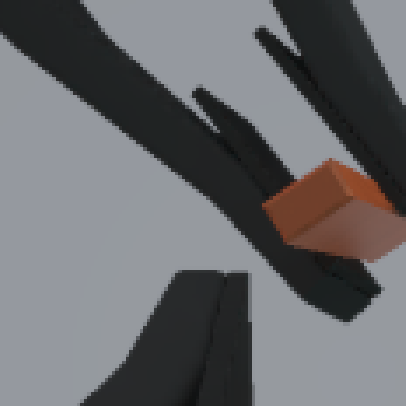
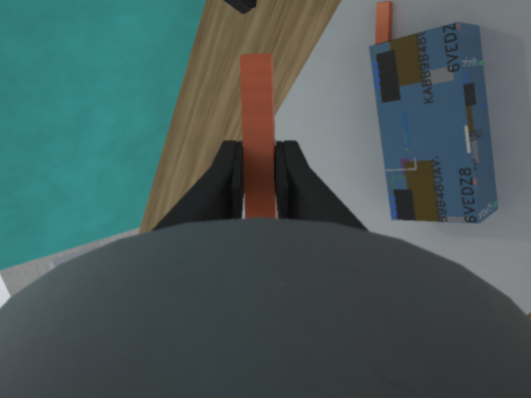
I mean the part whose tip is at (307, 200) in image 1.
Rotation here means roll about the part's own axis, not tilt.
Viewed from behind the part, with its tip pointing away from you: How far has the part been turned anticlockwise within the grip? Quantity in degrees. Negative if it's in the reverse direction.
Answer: +9
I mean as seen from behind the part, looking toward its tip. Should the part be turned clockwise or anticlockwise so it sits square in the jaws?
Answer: Clockwise
